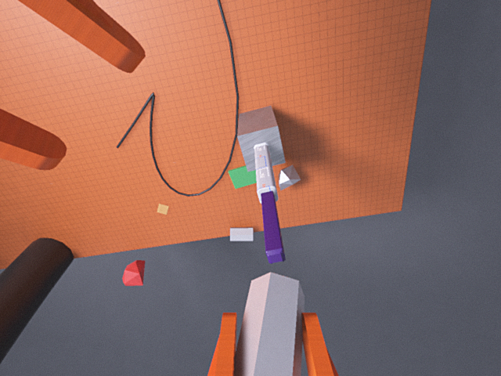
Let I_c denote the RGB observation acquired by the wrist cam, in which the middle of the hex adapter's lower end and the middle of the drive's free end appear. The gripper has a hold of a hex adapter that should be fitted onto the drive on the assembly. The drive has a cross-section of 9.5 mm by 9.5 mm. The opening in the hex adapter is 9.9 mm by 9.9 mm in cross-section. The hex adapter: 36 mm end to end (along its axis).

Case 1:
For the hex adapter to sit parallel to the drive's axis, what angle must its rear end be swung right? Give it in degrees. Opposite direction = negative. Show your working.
Leading end at (278, 288)
30 mm back along its center line: (267, 369)
If it were straight, that would be at (287, 366)
The difference has a component of 21.0 px left
At about 3.04 px/mm, that's 21.0 / 3.04 = 6.9 mm
Its rear end leans asin(6.9 / 30) = 13° that way, so its leading end points right
Final answer: +13

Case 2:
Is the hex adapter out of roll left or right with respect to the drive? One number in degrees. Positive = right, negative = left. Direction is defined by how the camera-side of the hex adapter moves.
-3

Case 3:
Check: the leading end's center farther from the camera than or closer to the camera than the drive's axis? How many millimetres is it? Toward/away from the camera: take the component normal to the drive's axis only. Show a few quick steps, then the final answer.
Leading end at (278, 288), drive at (276, 258)
Gap along the axis ≈ 29.8 mm
Pushed straight on, it lands at (272, 239)
Its miss has a component of 18.8 px closer to the camera
Scale that way ≈ 1.39 px/mm
Offset = 18.8 / 1.39 = 13.5 mm
Final answer: Closer, 13.5 mm

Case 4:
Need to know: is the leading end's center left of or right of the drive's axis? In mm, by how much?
Left, 0.8 mm

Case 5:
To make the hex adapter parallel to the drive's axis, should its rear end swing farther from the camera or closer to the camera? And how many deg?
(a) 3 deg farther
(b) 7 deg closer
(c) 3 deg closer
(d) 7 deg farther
b
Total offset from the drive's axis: 13.6 mm
